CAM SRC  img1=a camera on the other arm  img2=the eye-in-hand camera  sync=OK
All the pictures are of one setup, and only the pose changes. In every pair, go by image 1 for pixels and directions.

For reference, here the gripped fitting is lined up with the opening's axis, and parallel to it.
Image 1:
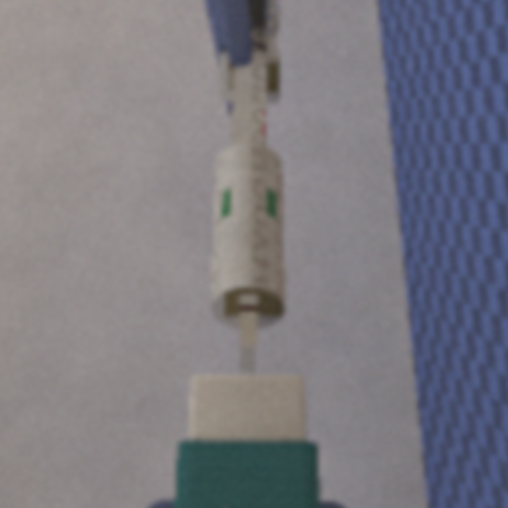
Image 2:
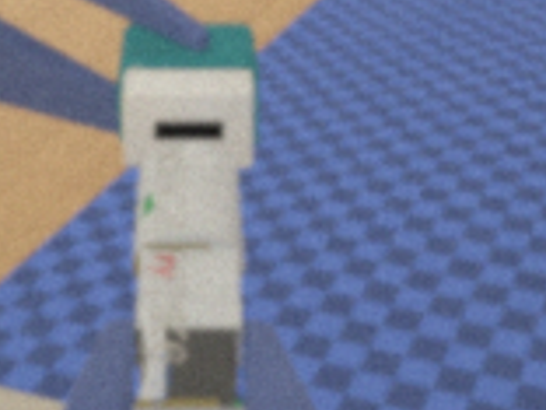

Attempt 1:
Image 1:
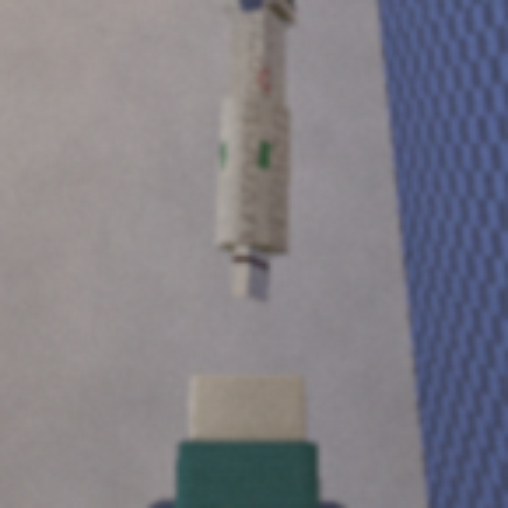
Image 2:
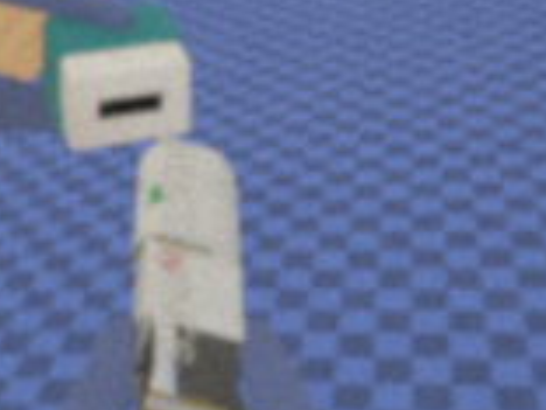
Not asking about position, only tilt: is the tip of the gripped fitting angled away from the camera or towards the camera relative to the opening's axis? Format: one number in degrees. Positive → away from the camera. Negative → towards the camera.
17

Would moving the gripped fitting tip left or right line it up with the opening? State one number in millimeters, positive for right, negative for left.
-0.4

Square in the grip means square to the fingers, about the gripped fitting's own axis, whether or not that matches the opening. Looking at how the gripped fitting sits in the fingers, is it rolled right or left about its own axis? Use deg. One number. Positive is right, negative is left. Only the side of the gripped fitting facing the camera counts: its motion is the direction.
-17

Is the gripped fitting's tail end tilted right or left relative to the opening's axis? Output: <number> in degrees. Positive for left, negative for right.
-2

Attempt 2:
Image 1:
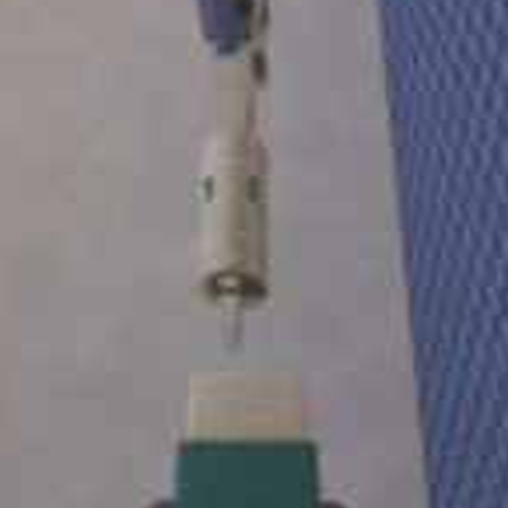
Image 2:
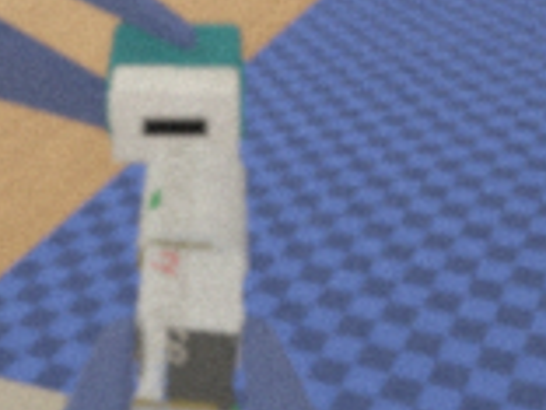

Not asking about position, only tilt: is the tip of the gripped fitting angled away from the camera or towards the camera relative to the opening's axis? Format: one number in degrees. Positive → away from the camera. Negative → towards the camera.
1

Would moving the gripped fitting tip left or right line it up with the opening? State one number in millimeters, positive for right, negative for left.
2.7

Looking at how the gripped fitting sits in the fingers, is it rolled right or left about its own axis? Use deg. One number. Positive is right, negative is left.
-4

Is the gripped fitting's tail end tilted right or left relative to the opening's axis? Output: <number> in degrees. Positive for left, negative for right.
-1
